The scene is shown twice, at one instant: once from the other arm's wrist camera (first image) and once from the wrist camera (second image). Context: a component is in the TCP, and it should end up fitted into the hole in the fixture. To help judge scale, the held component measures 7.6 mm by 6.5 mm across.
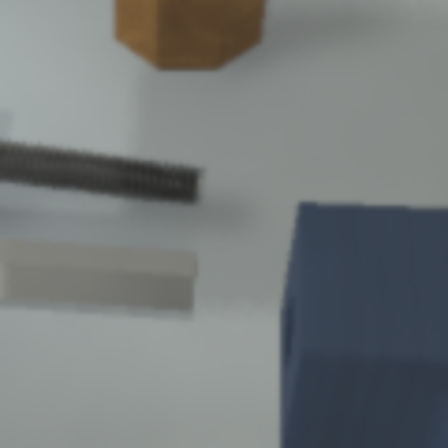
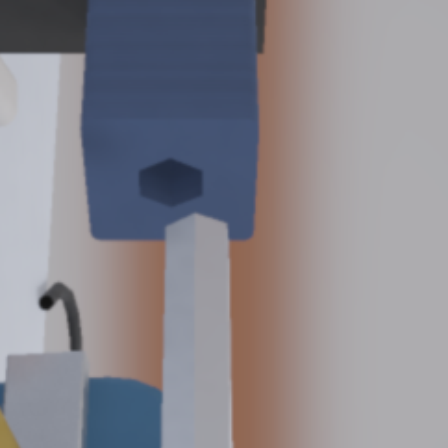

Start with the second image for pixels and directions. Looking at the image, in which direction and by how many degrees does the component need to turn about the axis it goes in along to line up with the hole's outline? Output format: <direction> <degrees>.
clockwise 5

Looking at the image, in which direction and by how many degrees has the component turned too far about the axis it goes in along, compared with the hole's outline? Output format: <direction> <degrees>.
counterclockwise 5

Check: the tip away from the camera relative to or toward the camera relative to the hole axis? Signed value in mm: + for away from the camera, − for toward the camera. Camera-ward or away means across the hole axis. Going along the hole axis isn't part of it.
-3

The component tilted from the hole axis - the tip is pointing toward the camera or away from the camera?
away

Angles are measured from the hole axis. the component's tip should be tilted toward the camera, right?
yes
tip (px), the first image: (195, 286)
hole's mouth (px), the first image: (289, 332)
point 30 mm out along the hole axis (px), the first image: (16, 320)
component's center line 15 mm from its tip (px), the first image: (58, 277)
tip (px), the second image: (197, 236)
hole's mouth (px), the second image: (171, 183)
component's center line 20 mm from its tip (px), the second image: (197, 387)
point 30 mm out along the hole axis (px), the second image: (167, 404)
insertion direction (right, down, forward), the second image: [0.00, -0.82, 0.57]
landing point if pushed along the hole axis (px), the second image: (197, 164)
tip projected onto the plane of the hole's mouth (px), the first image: (292, 291)
